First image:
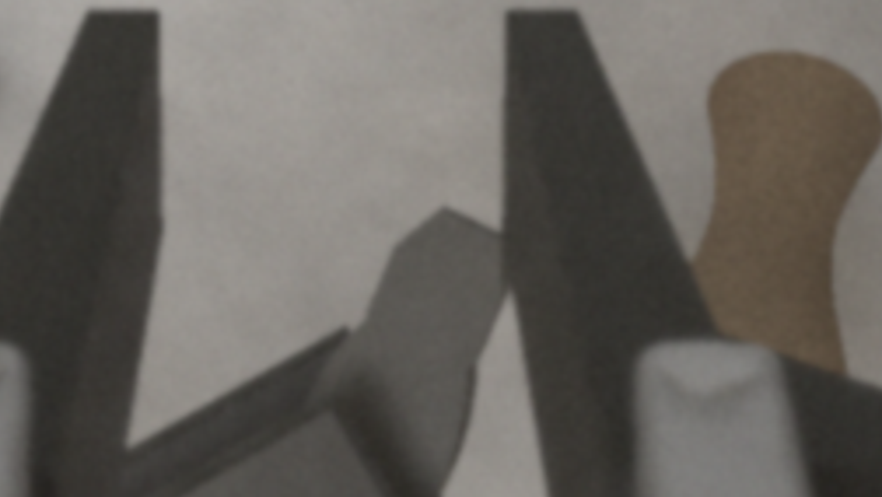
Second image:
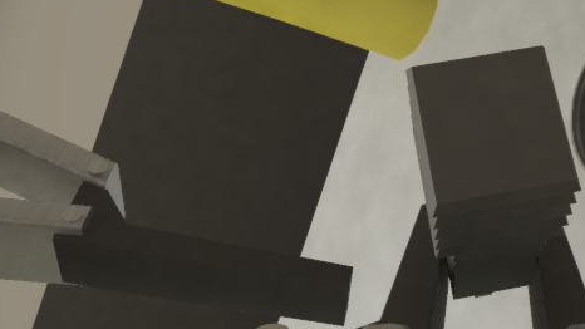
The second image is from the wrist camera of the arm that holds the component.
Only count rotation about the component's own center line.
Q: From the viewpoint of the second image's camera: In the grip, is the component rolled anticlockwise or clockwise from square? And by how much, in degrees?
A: Anticlockwise, 11 degrees
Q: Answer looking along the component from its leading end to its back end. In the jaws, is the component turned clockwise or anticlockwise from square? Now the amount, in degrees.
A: Clockwise, 11 degrees
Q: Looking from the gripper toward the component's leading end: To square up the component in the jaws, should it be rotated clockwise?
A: Yes
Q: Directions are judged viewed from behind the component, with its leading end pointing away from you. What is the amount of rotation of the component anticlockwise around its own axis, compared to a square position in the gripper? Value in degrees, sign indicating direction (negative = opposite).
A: 11
